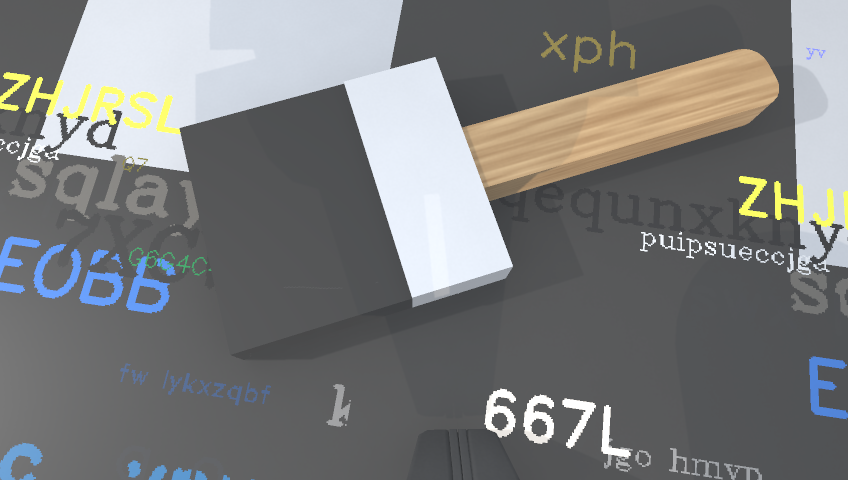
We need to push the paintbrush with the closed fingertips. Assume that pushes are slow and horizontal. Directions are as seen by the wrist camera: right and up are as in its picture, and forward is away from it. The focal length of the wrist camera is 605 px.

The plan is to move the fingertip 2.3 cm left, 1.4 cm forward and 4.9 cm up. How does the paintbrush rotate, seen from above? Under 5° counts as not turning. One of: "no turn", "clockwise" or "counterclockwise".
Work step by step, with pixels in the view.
The push goes from (457, 435) to (365, 234).
In the view, it goes mostly up.
The center of mass is at (435, 176).
The push's line passes left of the center of mass.
Pushing up, left of the center of mass, turns it clockwise.
Answer: clockwise
